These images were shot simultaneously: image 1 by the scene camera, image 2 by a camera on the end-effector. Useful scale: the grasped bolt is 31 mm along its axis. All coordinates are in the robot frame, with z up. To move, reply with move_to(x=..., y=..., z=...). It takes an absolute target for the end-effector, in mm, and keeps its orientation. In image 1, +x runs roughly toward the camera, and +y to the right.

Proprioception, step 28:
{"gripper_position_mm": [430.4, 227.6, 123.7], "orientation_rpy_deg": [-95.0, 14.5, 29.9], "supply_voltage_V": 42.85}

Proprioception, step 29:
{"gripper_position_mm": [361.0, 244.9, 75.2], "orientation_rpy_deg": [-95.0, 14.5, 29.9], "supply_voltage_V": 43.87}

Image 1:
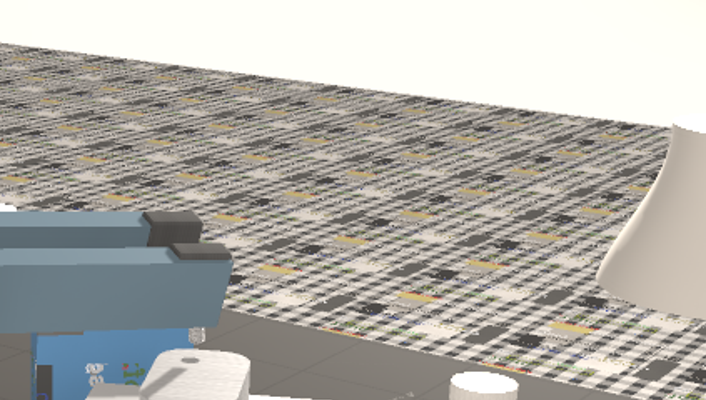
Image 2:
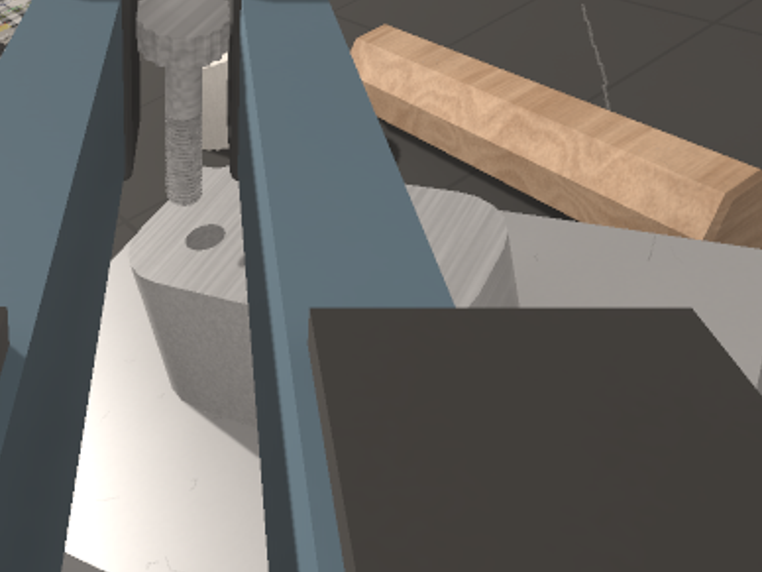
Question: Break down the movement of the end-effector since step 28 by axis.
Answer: [-69.4, 17.3, -48.5]

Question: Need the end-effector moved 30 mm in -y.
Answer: move_to(x=361.0, y=214.9, z=75.2)

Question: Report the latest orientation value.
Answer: [-95.0, 14.5, 29.9]
